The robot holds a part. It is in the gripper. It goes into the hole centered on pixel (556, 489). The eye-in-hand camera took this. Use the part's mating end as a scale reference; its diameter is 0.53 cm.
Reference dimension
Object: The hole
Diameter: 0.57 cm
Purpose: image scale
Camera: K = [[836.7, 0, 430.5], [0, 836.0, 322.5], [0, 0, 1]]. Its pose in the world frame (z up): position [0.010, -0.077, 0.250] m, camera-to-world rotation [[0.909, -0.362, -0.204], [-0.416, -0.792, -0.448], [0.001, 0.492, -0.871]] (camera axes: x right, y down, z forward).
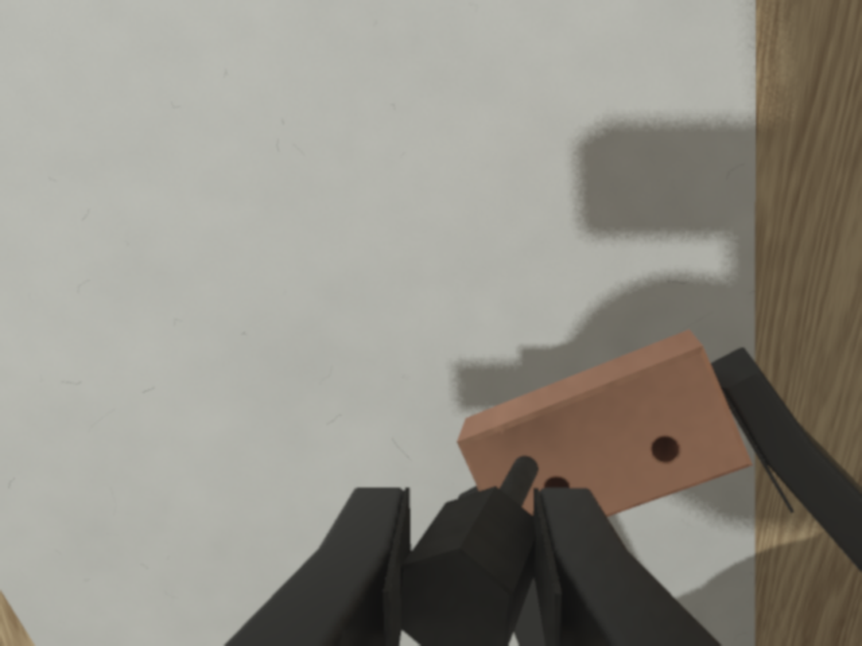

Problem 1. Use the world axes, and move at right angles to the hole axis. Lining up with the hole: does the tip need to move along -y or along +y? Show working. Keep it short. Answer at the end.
Move right ≈ 6.6 mm, along [0.91, -0.39, 0.15]
Move to the far side ≈ 7.8 mm, along [-0.42, -0.85, 0.32]
y: 6.6 × -0.39 + 7.8 × -0.85 = -9.2 mm
Answer: -y
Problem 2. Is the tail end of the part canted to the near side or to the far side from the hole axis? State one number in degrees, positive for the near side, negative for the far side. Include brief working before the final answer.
Tip at (526, 467)
50 mm back along its center line: (466, 583)
If it were straight, that would be at (513, 585)
The difference has a component of 3.9 px to the far side
At about 6.33 px/mm, that's 3.9 / 6.33 = 0.6 mm
Its tail end leans asin(0.6 / 50) = 1° that way, so its tip points to the near side
Answer: -1
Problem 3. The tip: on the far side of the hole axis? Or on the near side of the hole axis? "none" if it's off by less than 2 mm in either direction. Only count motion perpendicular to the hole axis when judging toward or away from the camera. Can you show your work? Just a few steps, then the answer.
Tip at (526, 467), hole at (556, 489)
Gap along the axis ≈ 8.9 mm
Pushed straight in, it lands at (527, 452)
Its miss has a component of 34.8 px to the near side
Scale that way ≈ 4.44 px/mm
Offset = 34.8 / 4.44 = 7.8 mm
Answer: near side
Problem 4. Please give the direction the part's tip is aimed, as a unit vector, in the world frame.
[0.13, -0.40, -0.91]
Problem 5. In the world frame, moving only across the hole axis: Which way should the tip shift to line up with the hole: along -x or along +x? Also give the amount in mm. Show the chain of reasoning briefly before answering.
Move right ≈ 6.6 mm, along [0.91, -0.39, 0.15]
Move to the far side ≈ 7.8 mm, along [-0.42, -0.85, 0.32]
x: 6.6 × 0.91 + 7.8 × -0.42 = 2.7 mm
Answer: +x, 2.7 mm
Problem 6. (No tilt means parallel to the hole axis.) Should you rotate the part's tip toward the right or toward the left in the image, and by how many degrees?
Toward the left, 8°
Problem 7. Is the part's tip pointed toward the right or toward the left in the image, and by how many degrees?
Toward the right, 8°
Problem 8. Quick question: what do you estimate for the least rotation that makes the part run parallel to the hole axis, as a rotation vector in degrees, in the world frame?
[3, 7, -3]
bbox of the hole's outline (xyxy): [543, 477, 570, 502]
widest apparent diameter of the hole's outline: 27 px
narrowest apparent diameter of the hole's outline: 25 px
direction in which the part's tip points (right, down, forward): [0.28, -0.18, 0.94]
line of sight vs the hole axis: 21 degrees
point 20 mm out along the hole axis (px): (556, 528)
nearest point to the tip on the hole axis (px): (556, 506)
